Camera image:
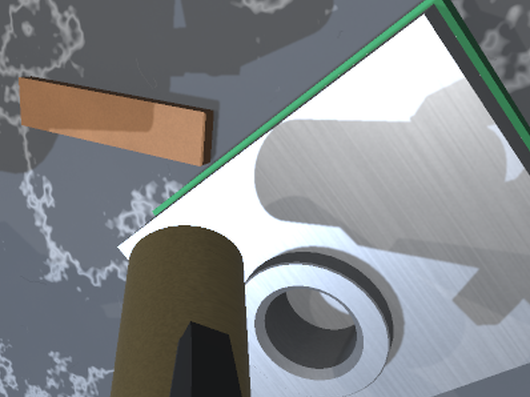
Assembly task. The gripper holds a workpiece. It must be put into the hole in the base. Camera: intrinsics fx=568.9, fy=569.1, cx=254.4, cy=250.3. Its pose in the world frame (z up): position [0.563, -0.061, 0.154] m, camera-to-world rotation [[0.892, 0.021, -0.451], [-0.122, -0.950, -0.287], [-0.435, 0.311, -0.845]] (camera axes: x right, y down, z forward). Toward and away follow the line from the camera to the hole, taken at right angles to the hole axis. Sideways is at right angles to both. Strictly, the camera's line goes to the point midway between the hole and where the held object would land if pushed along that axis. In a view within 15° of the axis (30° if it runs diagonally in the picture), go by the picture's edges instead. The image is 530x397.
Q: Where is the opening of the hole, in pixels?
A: (307, 334)

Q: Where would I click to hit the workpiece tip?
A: (186, 259)

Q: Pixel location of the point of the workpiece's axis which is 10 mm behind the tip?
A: (185, 298)

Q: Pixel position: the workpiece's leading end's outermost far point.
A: (170, 287)

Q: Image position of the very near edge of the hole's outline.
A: (331, 303)

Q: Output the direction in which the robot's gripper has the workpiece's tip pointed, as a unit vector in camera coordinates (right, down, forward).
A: [-0.05, -0.71, 0.70]

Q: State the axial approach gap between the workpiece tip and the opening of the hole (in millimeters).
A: 21 mm

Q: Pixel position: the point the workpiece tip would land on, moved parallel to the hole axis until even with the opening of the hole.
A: (227, 217)

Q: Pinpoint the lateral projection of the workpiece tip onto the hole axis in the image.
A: (281, 391)

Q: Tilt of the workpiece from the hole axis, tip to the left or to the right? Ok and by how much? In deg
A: left, 28°

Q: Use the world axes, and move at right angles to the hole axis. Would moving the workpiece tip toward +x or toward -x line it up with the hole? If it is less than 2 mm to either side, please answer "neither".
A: +x

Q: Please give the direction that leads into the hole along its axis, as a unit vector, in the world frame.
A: [-0.08, 0.14, -0.99]

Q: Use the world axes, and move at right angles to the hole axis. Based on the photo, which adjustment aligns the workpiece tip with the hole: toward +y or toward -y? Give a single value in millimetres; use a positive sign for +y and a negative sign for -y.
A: -31

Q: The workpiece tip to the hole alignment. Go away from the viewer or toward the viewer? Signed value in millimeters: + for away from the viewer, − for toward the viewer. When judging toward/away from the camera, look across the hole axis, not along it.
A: 15

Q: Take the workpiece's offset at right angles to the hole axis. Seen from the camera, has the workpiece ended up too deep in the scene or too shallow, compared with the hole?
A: Too shallow

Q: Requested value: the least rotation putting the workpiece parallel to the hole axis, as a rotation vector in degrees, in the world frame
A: [-22, -19, -1]

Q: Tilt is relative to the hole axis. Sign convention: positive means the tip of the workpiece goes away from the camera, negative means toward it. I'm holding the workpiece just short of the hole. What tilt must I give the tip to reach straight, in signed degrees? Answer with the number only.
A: 6

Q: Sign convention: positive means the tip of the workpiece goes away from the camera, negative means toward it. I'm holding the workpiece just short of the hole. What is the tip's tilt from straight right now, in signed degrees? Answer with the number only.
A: -6
